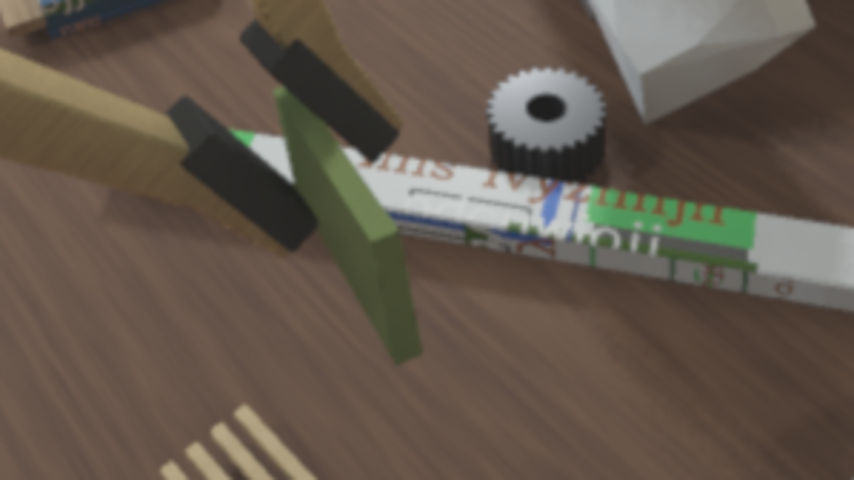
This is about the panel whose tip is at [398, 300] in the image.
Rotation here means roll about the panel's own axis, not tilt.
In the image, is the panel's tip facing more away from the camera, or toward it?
toward
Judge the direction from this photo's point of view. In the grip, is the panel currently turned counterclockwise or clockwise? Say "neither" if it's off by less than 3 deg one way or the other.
clockwise
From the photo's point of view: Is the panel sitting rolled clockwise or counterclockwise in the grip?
clockwise
